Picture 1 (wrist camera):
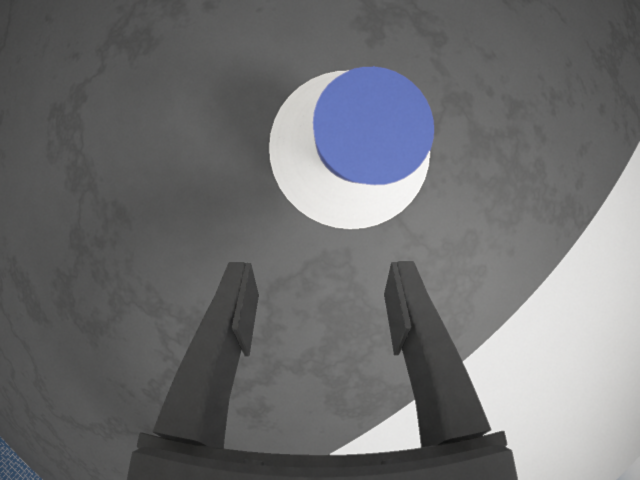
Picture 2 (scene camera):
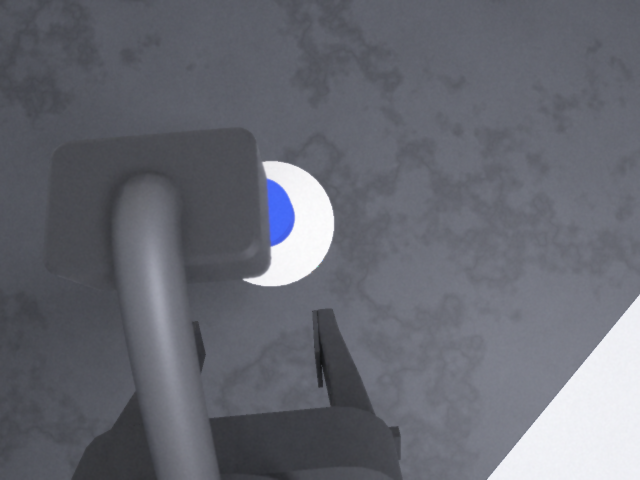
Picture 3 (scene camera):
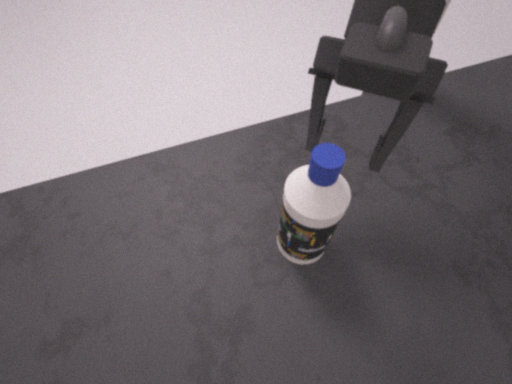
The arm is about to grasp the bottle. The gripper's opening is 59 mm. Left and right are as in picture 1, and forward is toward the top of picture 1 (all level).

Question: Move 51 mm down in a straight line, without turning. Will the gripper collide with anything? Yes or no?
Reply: No
